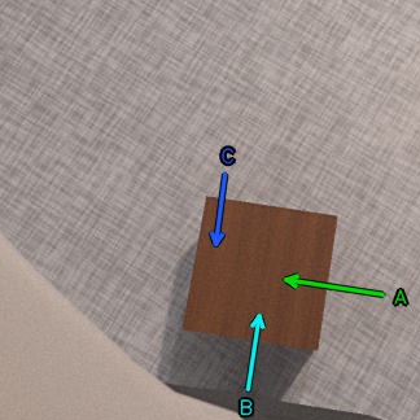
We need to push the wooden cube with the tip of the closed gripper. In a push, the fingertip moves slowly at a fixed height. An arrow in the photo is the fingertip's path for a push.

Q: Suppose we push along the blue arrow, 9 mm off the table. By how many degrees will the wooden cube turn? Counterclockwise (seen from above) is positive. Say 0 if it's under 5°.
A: 19
